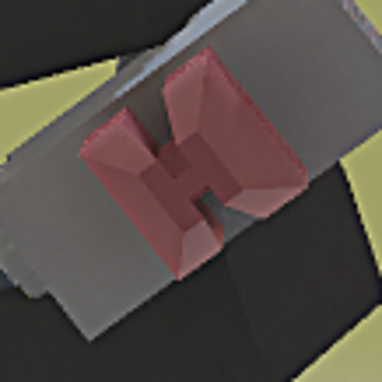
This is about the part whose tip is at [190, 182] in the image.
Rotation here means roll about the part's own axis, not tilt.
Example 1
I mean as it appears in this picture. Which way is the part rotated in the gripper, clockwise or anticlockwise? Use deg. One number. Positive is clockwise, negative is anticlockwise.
-19
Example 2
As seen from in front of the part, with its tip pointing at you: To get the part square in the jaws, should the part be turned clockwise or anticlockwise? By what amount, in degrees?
19° clockwise
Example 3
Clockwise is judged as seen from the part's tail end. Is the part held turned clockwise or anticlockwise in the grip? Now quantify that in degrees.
19° clockwise
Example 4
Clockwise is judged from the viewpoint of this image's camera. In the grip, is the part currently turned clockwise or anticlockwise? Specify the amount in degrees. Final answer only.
19° anticlockwise
